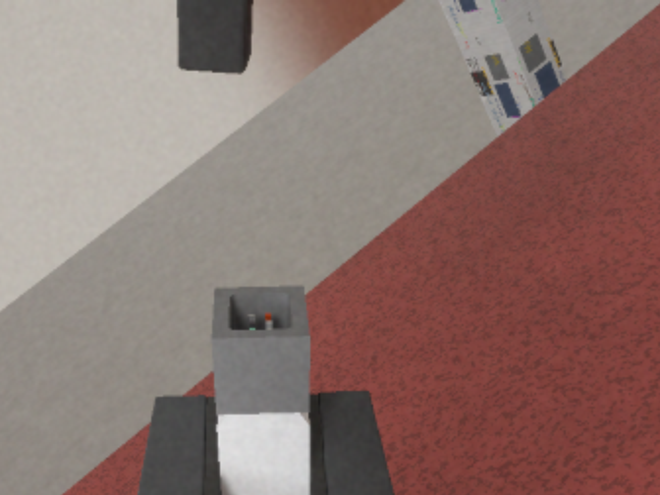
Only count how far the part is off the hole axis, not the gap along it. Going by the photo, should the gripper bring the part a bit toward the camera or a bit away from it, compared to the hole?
A bit away from the camera, 0.9 mm.

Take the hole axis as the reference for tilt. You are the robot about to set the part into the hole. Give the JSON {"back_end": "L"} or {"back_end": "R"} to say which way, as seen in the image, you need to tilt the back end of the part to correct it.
{"back_end": "L"}

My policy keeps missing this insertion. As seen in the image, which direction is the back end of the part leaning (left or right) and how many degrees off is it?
Right, 4 degrees

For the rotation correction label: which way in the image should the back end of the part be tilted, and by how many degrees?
Left, 4°

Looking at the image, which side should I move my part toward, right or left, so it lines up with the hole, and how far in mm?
Right, 3.6 mm
